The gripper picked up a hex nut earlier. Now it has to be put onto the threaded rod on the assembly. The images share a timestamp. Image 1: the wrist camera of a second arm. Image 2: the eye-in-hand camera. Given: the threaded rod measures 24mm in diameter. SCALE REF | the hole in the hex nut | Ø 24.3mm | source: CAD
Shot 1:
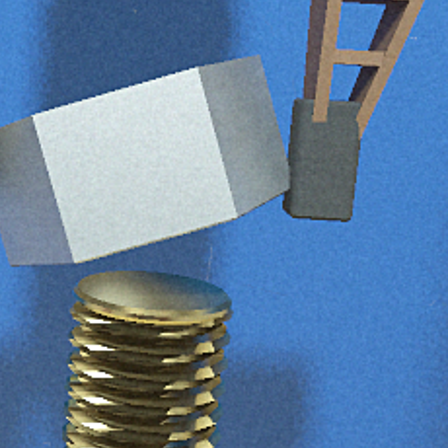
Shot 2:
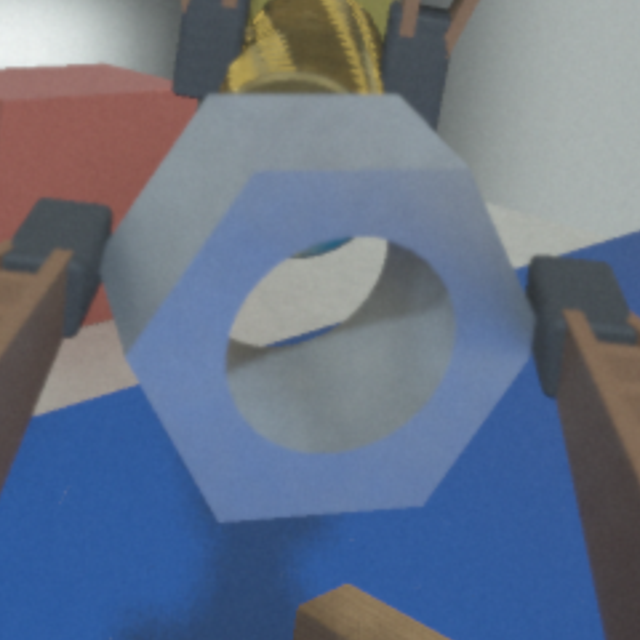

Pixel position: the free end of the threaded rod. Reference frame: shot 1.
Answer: (152, 289)
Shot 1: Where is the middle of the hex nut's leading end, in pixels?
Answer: (150, 228)
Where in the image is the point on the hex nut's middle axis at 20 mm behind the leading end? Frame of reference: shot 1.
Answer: (115, 99)
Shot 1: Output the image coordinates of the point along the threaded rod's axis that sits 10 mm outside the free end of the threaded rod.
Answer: (158, 221)
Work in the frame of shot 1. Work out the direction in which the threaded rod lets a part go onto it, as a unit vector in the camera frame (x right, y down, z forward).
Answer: [-0.06, 0.97, 0.22]
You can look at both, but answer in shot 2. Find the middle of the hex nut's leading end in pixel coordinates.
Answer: (287, 251)
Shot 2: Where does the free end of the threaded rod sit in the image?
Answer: (291, 168)
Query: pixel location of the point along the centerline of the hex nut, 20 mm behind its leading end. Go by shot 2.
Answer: (341, 345)
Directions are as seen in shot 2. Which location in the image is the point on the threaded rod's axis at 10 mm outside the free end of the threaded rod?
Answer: (287, 194)
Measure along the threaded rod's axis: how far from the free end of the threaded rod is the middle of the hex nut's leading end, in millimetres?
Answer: 7.5 mm
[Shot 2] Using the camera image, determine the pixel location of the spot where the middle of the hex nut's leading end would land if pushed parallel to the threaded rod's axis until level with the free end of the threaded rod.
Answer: (291, 229)
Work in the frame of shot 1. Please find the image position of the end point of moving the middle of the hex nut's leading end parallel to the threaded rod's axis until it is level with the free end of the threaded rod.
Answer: (146, 276)
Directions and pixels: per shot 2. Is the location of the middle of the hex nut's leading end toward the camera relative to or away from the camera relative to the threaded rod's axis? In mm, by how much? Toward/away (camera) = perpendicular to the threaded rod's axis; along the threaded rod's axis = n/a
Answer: Away, 7.5 mm
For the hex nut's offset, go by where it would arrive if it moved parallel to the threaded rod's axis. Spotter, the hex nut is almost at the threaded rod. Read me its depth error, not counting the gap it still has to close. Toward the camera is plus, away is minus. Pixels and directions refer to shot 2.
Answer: -7.5 mm
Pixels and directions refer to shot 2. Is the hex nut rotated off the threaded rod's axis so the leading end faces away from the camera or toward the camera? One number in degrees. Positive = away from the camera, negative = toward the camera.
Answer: -5
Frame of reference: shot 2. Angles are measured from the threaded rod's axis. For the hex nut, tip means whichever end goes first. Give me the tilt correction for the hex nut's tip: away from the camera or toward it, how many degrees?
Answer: Away from the camera, 5°
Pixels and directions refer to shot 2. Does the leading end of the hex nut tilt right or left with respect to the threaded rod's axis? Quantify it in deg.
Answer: Left, 20°
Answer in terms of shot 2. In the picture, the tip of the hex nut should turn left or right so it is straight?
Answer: right
